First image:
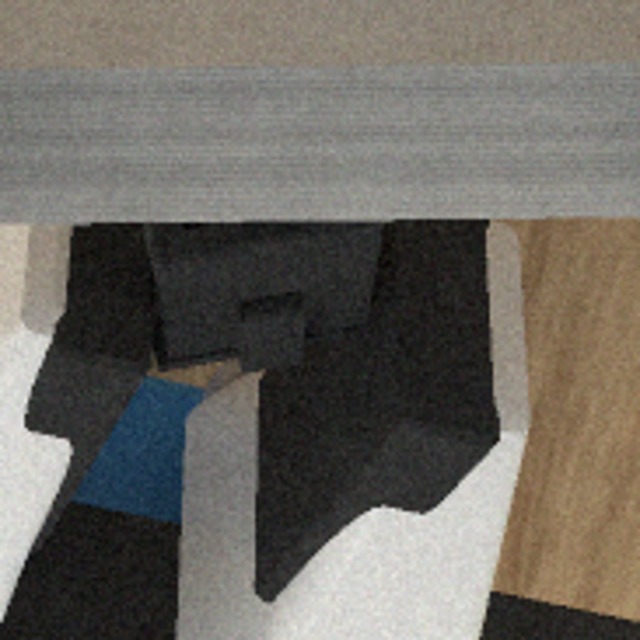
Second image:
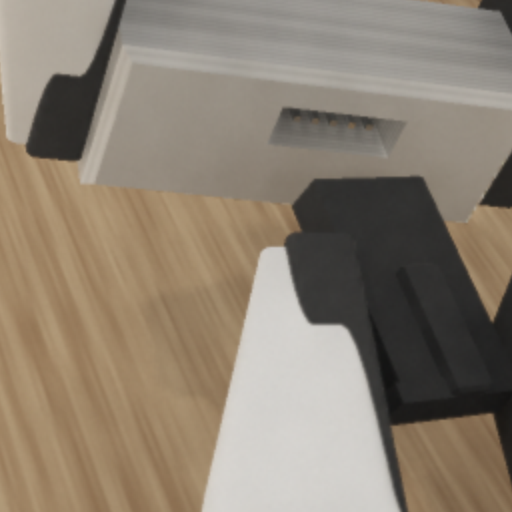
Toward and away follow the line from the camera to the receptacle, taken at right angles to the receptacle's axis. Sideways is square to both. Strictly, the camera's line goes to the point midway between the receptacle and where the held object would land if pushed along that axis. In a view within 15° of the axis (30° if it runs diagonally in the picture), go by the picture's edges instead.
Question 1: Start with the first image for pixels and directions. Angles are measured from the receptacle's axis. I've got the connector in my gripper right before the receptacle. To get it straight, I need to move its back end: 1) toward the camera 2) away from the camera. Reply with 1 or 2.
1
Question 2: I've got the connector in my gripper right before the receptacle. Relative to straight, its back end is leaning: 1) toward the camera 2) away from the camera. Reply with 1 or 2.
2
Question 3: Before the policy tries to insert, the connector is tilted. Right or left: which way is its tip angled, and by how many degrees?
Left, 6 degrees
